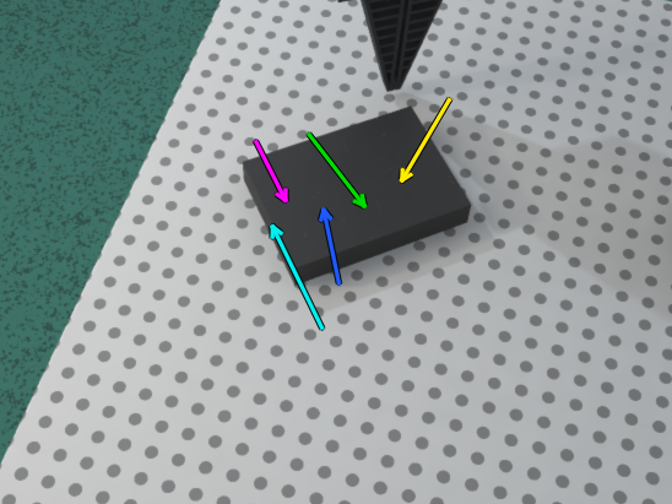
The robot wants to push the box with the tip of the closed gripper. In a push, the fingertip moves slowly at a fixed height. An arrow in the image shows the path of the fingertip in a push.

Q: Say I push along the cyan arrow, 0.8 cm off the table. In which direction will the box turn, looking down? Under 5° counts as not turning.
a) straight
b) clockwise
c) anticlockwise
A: b
